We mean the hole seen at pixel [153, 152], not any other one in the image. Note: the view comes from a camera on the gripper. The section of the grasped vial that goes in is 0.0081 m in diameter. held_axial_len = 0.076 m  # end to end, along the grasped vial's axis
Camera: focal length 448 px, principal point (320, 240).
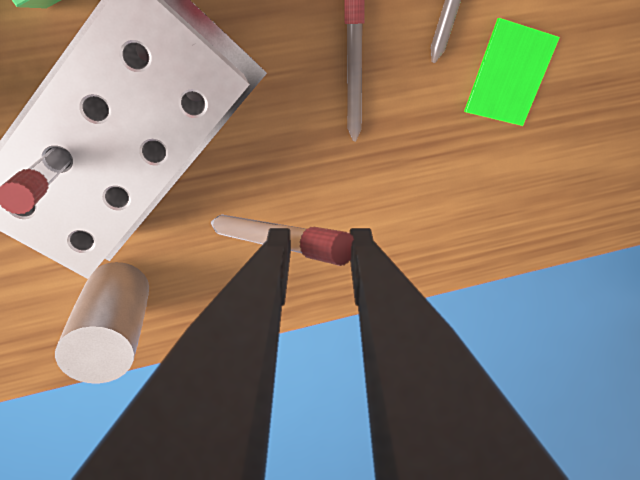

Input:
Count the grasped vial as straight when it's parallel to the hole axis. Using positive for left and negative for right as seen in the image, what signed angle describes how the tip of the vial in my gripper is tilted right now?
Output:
26°
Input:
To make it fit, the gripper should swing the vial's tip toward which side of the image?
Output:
Right
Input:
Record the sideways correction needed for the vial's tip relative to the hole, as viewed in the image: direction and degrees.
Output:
Right, 26°
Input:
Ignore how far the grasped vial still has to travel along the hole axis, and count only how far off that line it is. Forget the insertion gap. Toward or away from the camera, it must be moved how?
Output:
Toward the camera
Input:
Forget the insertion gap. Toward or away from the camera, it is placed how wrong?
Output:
Too far away from the camera
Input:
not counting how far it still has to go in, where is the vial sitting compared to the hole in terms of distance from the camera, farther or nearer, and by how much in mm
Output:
farther, 21.8 mm
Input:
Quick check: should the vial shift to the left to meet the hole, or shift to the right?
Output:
It should shift to the left.
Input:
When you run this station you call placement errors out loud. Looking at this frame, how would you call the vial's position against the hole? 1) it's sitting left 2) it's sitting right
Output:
2
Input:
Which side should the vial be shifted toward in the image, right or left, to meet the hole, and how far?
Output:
Left, 27.0 mm
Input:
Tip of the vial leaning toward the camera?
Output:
No
